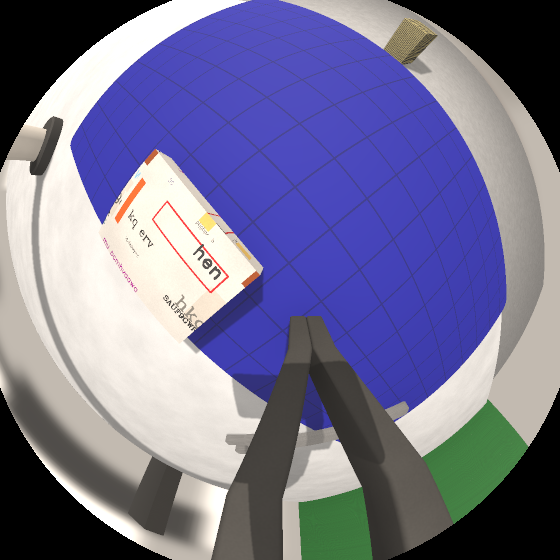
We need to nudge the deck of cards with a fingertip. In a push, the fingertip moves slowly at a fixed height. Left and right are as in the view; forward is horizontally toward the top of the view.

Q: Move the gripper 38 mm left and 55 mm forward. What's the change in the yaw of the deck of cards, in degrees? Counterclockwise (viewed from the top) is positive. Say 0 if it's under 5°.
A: 24

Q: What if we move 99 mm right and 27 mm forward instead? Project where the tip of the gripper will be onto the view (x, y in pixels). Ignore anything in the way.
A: (438, 285)
